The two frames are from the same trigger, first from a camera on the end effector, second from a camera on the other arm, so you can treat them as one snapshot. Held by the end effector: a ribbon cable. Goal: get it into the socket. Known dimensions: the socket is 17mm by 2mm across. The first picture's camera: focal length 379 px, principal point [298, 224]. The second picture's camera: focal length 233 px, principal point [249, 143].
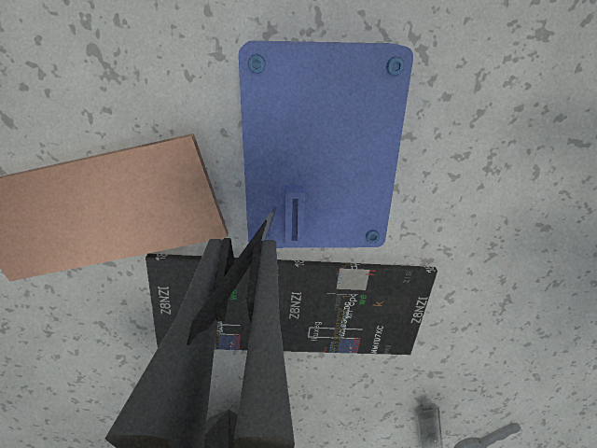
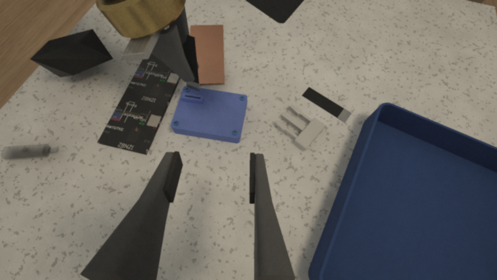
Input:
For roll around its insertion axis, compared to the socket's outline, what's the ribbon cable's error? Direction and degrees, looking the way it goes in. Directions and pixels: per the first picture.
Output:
Clockwise 17°
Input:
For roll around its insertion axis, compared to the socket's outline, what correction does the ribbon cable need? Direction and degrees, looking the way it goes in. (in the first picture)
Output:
Counterclockwise 17°
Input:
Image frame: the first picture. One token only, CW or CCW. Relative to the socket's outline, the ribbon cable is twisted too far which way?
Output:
CW
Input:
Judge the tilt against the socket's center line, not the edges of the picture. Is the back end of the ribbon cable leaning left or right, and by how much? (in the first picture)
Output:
Left, 17°
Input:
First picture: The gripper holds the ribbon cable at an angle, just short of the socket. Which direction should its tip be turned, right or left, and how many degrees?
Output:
Left, 17 degrees
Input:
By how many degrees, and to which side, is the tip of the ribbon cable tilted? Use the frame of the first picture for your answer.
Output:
17° to the right
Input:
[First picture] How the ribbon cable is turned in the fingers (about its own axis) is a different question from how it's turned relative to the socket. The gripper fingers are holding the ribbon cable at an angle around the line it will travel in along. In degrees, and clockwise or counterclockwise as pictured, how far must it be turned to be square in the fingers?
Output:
17 degrees, counterclockwise
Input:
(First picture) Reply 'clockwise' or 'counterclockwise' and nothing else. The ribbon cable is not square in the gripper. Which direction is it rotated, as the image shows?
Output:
clockwise
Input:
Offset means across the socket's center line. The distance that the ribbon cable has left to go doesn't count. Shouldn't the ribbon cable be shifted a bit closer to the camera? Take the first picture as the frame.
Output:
Yes
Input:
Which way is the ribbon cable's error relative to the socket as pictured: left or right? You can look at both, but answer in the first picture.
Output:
Left
